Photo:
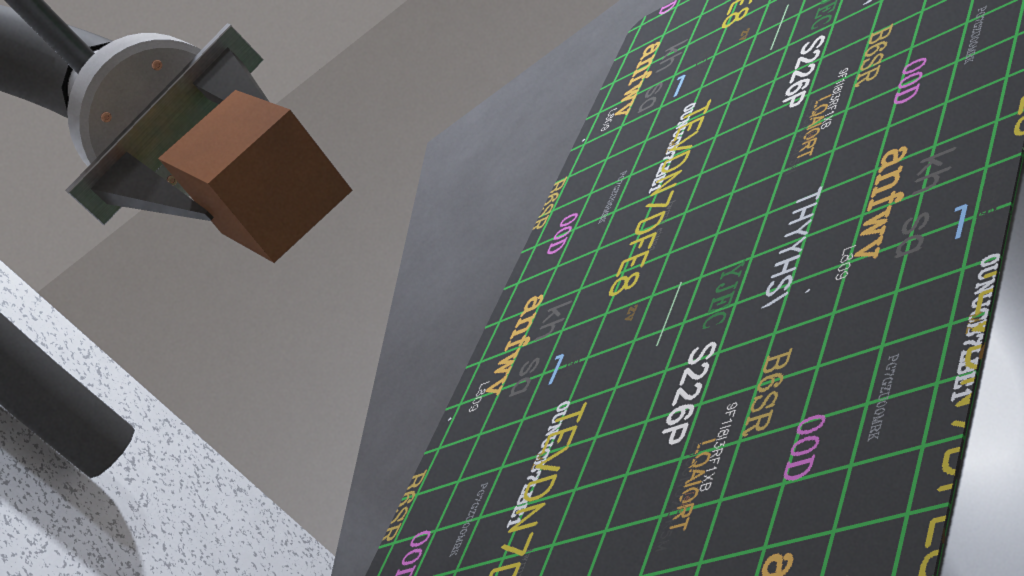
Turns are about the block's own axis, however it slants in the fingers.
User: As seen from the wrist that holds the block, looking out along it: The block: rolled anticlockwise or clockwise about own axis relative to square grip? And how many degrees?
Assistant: Anticlockwise, 6 degrees
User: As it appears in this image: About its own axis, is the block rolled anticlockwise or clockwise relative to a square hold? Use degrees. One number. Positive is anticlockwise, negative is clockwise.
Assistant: -6
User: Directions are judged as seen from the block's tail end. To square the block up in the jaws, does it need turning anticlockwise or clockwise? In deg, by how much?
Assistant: Clockwise, 6 degrees
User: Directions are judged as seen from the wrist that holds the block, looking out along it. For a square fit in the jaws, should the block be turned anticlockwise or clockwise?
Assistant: Clockwise
